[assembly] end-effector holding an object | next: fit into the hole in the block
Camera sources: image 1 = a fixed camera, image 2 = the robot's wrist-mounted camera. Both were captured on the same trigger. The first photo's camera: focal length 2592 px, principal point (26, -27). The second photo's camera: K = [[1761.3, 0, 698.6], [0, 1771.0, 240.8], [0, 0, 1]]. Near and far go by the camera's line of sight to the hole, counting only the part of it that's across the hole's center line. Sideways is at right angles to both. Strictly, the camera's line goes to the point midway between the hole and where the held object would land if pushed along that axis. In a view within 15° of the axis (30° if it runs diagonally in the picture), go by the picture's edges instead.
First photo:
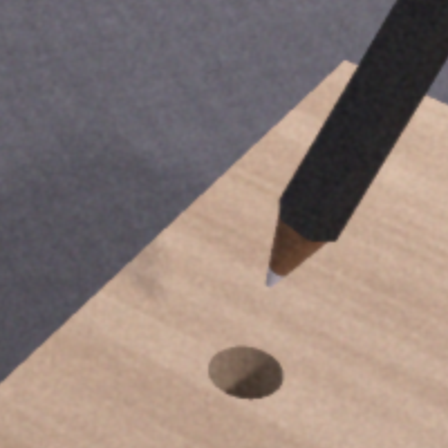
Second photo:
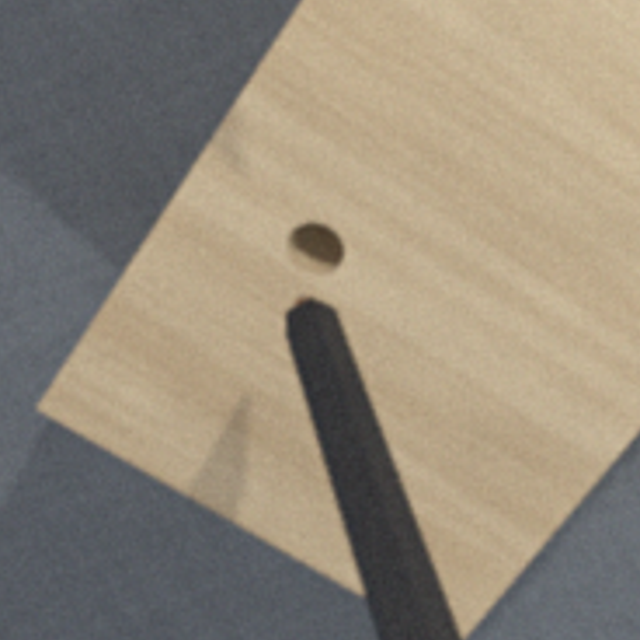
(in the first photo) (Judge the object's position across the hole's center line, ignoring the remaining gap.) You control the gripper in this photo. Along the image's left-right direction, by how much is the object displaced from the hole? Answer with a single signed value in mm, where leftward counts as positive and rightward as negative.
-1.1 mm

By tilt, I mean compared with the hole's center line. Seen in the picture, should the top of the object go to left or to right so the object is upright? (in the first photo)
left

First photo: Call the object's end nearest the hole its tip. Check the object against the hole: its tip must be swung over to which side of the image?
Right

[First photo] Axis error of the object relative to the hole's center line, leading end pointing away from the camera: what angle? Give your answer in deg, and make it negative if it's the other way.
-8.2

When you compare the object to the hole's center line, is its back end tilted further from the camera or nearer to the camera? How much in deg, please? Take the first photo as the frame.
8.2 degrees further
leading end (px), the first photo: (268, 285)
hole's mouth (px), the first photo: (245, 372)
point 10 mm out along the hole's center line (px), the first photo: (255, 302)
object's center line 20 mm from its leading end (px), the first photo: (356, 139)
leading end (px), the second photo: (301, 296)
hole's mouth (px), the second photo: (315, 248)
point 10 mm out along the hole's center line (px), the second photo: (298, 282)
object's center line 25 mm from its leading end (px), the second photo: (328, 375)
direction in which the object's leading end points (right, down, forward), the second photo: [-0.33, -0.35, 0.88]
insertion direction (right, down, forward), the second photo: [0.03, -0.44, 0.90]
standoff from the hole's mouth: 13.0 mm
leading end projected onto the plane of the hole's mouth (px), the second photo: (322, 252)
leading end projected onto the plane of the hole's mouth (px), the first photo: (255, 376)

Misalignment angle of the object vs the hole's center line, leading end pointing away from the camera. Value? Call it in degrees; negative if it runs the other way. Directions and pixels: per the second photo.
13.9

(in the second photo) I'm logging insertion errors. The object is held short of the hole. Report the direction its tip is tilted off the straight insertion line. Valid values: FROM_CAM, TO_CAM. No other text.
FROM_CAM
